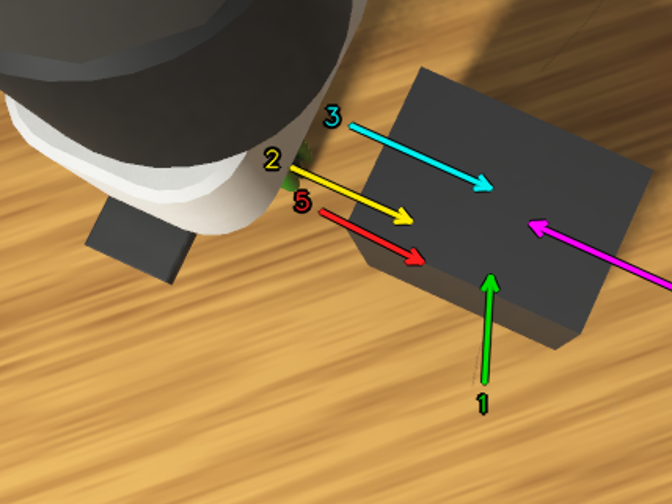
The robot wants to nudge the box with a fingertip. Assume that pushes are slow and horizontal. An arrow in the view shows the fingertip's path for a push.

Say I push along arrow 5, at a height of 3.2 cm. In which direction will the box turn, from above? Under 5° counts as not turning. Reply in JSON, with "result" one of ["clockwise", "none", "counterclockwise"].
{"result": "counterclockwise"}
